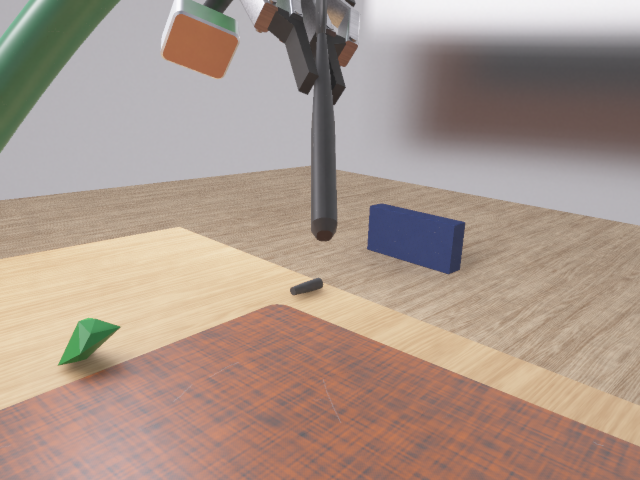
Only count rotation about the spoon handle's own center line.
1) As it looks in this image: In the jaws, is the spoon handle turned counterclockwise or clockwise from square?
Counterclockwise
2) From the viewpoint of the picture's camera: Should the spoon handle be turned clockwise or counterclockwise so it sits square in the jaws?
Clockwise
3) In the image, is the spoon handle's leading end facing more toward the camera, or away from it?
Toward
